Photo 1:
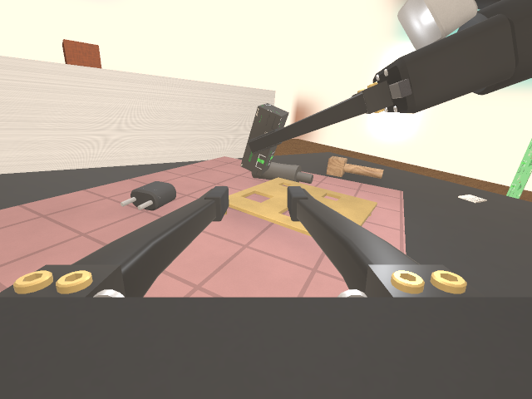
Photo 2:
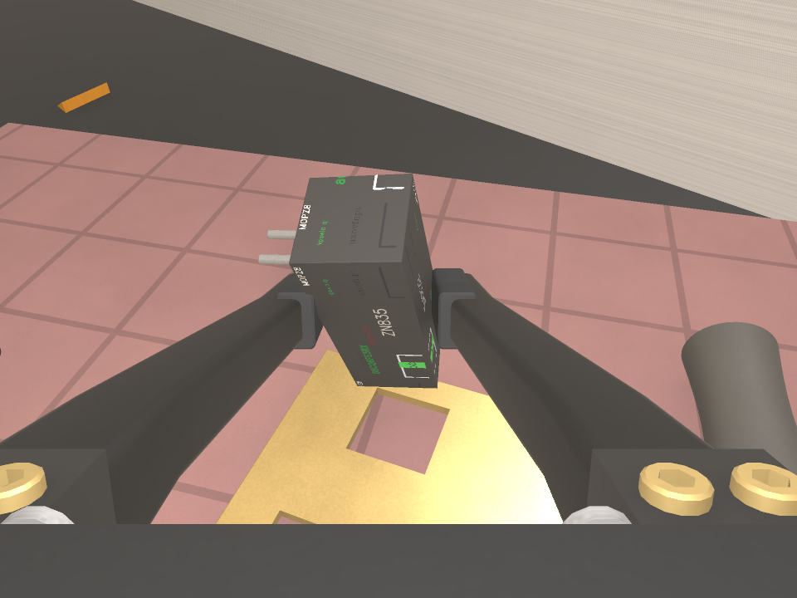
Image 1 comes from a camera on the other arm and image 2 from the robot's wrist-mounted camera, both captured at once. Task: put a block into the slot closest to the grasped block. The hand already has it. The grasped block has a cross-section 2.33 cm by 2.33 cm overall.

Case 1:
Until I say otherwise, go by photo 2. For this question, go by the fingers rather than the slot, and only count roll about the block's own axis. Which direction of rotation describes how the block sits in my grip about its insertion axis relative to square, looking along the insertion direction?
Clockwise
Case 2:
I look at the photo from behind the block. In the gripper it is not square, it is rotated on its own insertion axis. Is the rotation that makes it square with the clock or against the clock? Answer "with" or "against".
against
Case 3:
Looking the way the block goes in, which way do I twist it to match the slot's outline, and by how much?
Clockwise, 13°
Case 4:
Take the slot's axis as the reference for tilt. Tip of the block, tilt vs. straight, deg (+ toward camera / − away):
-16°
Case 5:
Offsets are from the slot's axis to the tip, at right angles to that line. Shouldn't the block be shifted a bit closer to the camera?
Yes
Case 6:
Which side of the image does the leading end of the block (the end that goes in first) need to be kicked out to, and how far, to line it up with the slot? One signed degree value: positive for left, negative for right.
10°
